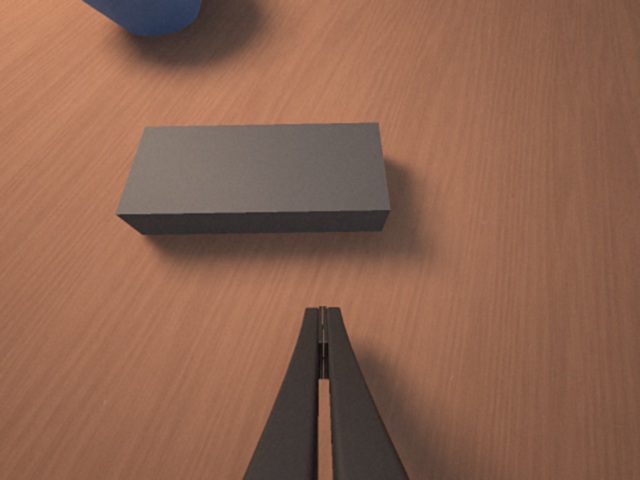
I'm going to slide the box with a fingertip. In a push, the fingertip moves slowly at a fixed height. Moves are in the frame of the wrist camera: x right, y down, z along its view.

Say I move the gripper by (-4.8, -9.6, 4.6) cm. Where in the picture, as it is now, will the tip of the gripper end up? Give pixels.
(245, 149)

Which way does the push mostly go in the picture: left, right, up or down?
up

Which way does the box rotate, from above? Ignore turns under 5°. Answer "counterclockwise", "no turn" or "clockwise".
no turn

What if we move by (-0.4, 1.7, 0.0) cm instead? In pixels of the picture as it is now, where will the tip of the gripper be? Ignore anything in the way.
(314, 357)

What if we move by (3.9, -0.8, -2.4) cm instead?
(423, 318)

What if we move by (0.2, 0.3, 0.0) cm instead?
(326, 326)
